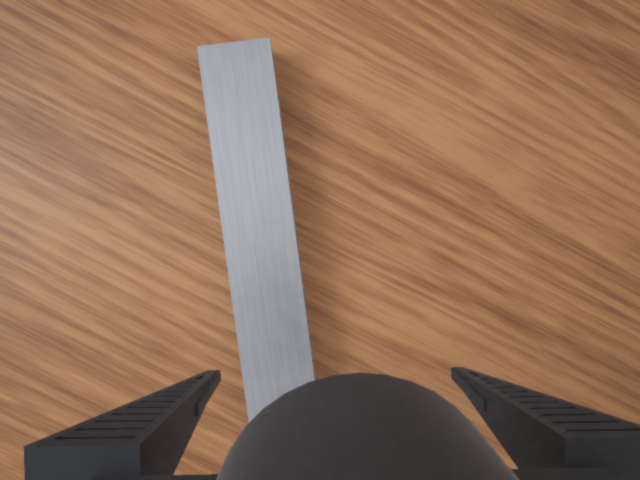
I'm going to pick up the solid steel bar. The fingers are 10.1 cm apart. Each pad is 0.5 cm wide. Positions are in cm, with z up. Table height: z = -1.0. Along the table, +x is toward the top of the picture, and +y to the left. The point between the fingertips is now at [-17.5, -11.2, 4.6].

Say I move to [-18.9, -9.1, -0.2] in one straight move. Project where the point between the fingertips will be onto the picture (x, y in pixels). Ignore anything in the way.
[293, 365]

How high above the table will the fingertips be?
0.8 cm

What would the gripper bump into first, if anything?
Nothing

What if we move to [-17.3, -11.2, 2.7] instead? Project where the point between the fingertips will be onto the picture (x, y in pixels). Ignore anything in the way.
[333, 354]

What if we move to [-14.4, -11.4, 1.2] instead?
[335, 292]

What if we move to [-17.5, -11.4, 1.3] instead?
[335, 348]

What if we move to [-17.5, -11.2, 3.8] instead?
[335, 366]
